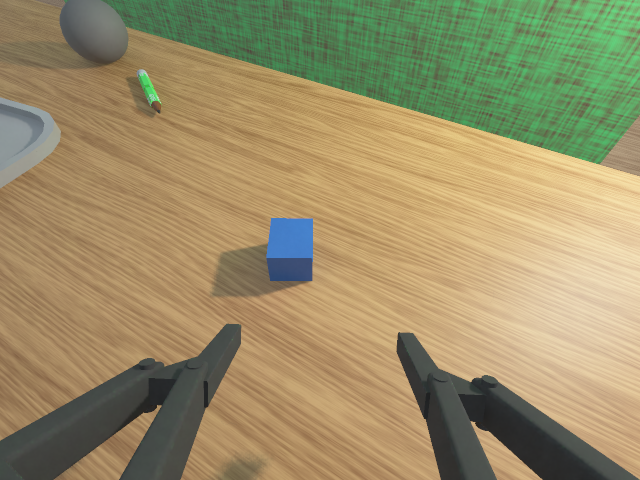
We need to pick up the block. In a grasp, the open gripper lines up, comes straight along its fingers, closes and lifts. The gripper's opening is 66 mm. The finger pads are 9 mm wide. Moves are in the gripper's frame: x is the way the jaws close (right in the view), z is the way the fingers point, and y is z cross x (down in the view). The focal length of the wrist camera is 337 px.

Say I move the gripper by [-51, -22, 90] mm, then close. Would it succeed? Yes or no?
No

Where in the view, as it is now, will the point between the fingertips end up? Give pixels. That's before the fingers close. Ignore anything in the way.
[247, 242]
